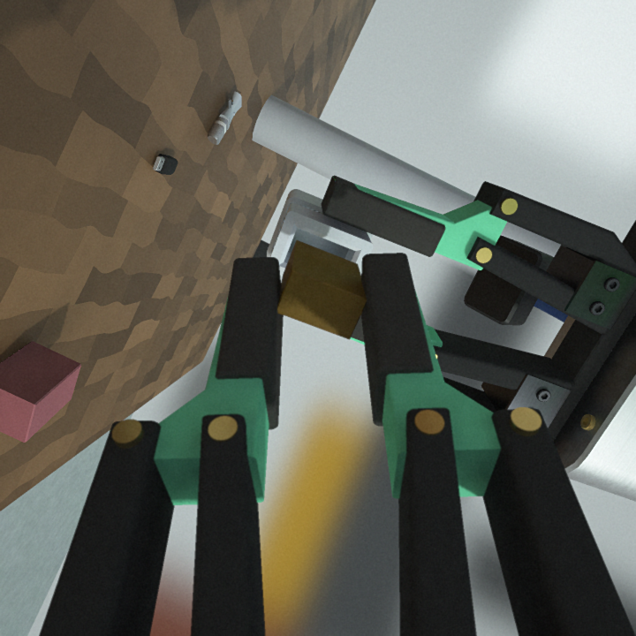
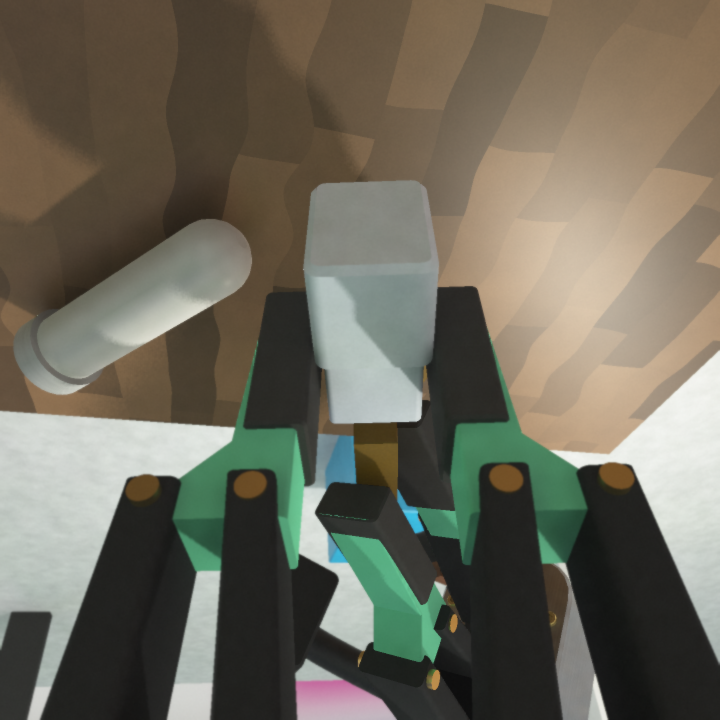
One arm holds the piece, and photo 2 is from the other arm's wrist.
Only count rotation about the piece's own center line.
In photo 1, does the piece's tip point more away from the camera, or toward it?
away

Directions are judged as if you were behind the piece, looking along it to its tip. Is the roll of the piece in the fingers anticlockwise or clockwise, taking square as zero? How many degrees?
clockwise, 24°

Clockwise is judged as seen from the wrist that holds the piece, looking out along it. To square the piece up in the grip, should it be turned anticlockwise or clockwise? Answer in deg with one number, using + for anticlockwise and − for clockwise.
24

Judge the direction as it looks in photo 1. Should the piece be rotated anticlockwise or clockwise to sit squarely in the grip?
anticlockwise

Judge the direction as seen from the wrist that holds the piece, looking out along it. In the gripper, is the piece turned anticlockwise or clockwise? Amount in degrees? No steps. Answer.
clockwise, 24°
